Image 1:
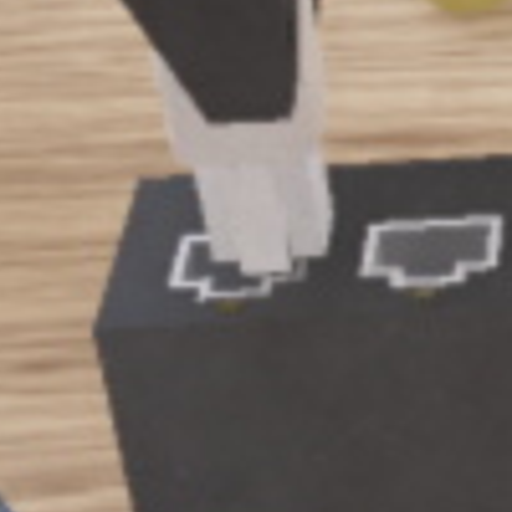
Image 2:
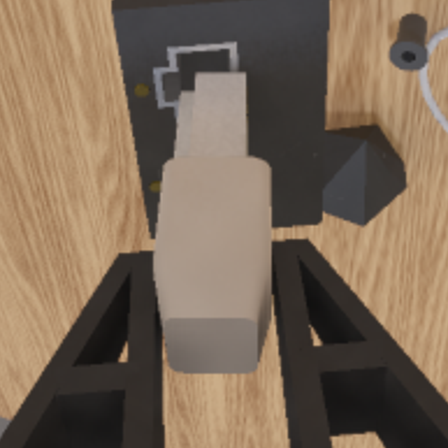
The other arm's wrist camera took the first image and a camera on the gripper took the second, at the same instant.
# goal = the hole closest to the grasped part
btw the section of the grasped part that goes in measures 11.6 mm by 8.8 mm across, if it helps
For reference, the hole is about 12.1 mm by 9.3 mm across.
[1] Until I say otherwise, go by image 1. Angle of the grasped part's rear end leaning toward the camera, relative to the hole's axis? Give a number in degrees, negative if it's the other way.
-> 6
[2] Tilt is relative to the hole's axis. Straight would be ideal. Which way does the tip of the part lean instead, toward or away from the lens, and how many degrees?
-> Away from the lens, 6°
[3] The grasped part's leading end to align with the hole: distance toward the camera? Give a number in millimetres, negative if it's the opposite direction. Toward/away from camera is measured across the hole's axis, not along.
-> 1.3
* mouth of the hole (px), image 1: (242, 258)
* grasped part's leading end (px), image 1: (273, 239)
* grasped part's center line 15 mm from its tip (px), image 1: (252, 128)
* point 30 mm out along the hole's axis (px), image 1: (197, 12)
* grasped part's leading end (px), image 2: (222, 102)
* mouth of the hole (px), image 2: (205, 84)
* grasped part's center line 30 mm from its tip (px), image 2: (213, 309)
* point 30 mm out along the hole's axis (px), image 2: (219, 286)
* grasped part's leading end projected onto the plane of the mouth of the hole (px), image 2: (222, 99)
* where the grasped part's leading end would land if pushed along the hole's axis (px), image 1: (274, 244)
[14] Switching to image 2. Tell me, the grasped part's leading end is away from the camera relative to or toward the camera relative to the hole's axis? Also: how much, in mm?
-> away, 3.1 mm
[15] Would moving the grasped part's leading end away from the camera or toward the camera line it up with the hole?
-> toward
